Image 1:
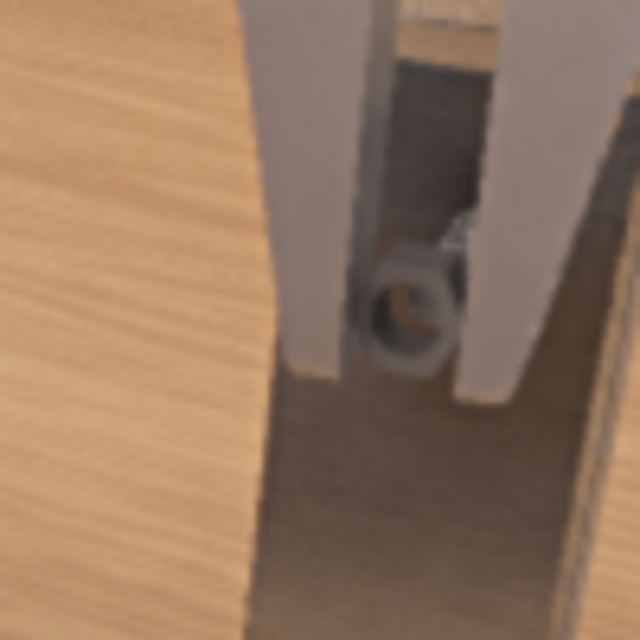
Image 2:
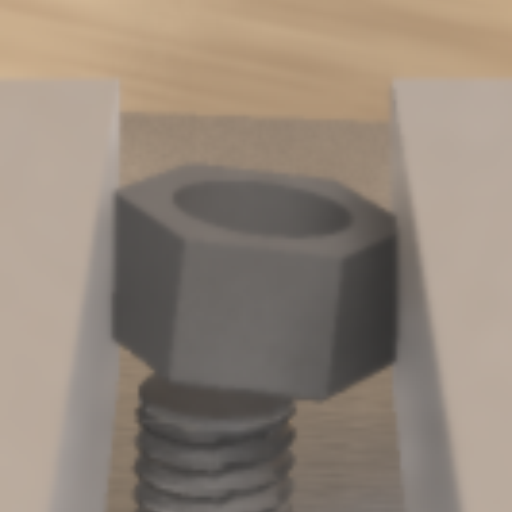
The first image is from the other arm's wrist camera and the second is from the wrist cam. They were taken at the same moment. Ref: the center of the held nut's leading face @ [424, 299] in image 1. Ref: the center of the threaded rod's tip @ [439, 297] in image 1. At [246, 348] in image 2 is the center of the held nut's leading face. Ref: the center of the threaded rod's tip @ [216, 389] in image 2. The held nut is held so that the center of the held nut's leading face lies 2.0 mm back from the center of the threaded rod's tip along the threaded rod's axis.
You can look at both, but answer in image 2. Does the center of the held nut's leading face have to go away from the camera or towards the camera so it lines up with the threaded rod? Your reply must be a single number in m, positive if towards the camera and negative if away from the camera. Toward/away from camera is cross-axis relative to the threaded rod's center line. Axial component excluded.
-0.0001
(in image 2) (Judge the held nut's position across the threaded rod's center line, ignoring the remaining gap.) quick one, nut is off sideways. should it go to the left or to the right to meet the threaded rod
to the left
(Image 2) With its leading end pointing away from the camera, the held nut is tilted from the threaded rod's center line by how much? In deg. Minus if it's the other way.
-2
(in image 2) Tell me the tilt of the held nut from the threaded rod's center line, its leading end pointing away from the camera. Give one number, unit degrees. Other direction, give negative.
-2
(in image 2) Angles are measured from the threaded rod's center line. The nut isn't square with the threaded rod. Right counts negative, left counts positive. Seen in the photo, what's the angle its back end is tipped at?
-5°
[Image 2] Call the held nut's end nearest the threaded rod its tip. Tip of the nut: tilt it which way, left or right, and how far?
5° to the right
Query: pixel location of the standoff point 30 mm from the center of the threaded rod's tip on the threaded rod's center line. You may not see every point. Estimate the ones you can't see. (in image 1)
[379, 387]
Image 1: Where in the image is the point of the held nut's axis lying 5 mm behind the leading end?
[411, 314]
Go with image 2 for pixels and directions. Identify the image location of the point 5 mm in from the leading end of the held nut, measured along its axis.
[258, 245]
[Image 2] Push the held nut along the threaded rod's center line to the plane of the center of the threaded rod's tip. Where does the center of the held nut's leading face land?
[245, 390]
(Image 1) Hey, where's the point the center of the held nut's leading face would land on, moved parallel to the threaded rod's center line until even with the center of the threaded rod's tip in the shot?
[428, 294]
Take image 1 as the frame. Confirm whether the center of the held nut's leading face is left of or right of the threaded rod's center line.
left
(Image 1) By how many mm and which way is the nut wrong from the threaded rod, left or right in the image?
1.4 mm left
